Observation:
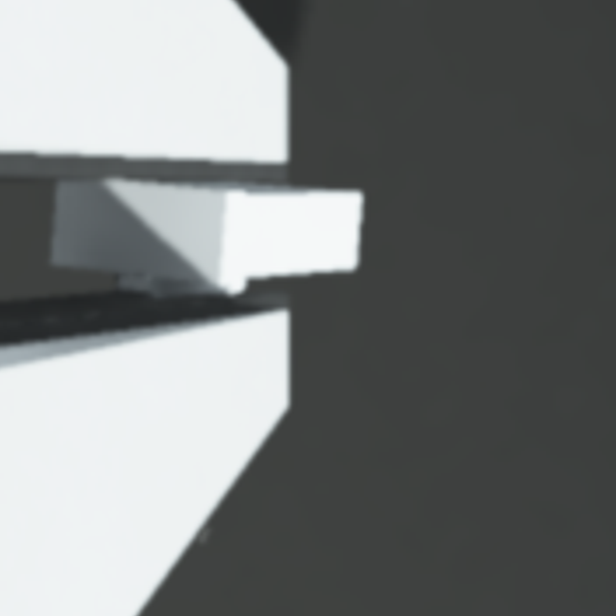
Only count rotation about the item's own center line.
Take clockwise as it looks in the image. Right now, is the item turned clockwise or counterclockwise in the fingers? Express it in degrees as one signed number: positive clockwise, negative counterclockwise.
5.6
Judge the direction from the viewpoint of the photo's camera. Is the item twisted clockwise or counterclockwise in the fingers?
Clockwise
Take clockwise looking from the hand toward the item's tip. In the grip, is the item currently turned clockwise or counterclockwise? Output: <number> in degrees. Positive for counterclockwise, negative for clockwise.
-5.6
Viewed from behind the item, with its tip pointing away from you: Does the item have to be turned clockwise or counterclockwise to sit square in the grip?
Counterclockwise
